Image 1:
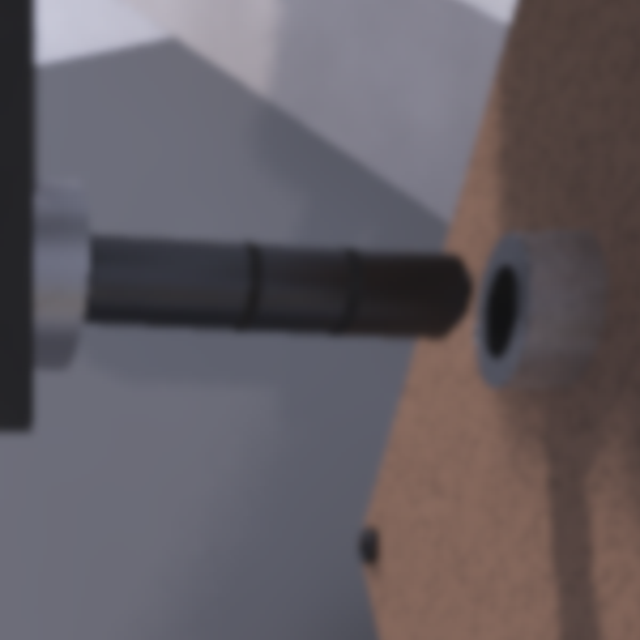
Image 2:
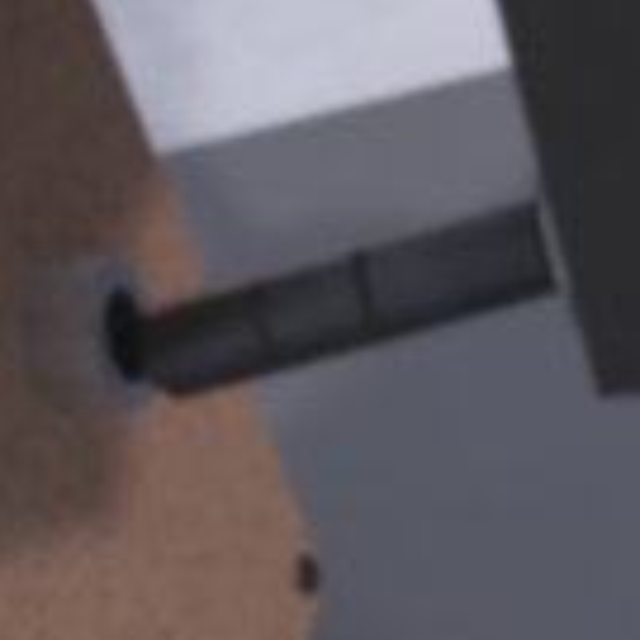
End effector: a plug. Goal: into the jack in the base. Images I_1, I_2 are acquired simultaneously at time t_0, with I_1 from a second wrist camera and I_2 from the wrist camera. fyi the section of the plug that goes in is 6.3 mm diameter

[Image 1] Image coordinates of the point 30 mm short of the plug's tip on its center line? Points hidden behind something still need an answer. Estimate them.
(69, 278)
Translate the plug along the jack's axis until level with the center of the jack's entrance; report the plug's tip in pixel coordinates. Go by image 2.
(119, 363)
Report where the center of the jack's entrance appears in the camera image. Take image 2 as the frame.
(127, 336)
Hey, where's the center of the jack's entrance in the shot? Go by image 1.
(501, 312)
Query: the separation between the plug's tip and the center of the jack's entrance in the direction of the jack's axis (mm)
2.6 mm
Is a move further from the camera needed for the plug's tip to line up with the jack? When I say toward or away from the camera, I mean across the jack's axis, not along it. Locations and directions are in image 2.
Yes
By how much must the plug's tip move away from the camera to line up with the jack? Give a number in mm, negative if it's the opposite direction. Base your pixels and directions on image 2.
1.8
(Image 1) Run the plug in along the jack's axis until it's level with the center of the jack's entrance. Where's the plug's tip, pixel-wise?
(491, 296)
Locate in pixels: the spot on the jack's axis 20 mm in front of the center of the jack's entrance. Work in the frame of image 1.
(227, 321)
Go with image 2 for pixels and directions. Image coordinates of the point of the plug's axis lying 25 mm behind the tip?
(487, 262)
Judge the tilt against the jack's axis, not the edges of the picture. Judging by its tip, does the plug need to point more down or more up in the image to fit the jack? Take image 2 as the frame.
up
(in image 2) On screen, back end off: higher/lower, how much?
Higher, 11°
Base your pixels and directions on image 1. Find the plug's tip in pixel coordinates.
(457, 297)
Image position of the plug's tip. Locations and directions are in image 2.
(153, 360)
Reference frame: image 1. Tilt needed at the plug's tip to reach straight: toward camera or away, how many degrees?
Toward, 11°
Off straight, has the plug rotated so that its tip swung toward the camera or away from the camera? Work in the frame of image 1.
Away from the camera
